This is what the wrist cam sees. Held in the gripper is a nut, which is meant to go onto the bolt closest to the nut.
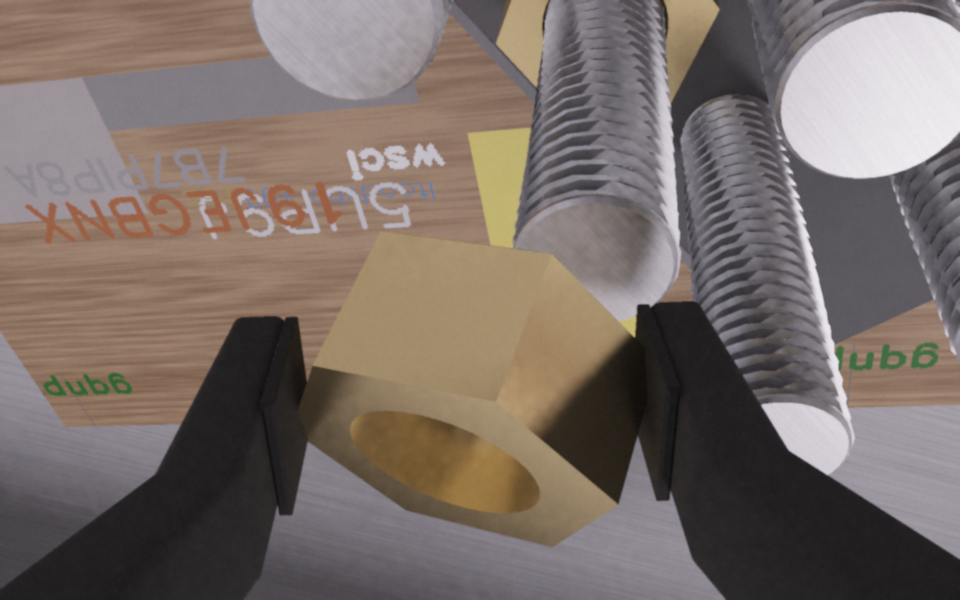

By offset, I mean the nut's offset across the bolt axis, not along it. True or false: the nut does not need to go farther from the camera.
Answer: True
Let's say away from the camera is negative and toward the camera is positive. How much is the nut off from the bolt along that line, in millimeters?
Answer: -3.1 mm
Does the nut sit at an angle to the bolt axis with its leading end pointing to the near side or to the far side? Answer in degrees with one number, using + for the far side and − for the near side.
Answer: -15
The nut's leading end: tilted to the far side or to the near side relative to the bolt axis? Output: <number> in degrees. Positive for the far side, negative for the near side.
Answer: -15
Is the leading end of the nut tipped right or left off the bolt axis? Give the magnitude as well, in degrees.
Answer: 12 deg right
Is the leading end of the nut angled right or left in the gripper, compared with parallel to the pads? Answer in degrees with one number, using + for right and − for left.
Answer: 21
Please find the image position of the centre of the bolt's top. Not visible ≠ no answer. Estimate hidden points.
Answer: (594, 266)
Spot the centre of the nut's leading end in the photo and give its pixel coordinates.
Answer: (496, 331)
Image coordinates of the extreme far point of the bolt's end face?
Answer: (586, 322)
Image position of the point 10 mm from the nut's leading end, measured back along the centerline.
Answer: (466, 407)
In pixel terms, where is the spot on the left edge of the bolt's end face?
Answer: (517, 259)
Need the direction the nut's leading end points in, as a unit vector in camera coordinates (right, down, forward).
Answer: [0.33, -0.79, 0.52]
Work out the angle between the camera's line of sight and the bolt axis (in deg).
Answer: 40
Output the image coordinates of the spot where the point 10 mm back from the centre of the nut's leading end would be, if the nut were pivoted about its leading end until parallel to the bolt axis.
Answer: (486, 397)
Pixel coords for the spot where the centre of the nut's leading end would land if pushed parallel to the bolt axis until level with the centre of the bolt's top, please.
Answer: (504, 278)
